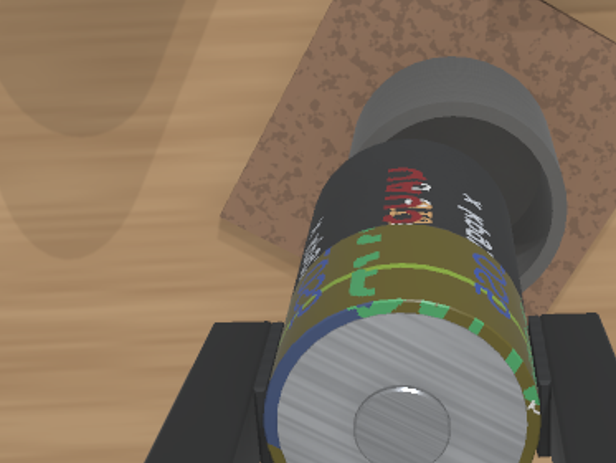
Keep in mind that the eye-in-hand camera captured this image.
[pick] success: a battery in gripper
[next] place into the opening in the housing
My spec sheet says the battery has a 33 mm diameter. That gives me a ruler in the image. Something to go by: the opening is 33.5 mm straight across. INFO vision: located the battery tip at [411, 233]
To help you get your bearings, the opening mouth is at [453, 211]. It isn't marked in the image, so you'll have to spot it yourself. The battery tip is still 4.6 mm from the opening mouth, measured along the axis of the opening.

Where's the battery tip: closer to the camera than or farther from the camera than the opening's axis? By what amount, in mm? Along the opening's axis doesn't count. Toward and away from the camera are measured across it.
2.1 mm farther
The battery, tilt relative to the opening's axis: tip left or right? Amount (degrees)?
0°
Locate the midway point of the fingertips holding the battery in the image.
[407, 353]
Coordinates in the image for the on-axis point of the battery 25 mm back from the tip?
[408, 297]
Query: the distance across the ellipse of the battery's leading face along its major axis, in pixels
198
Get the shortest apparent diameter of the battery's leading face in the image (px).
183
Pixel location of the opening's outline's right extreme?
[552, 213]
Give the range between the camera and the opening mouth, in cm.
20.0 cm
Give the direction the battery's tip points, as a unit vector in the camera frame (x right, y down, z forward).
[-0.01, -0.40, 0.92]
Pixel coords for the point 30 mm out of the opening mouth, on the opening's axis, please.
[456, 286]
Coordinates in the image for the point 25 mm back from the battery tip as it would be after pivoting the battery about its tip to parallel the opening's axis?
[407, 297]
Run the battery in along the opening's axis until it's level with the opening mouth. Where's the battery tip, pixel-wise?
[411, 223]
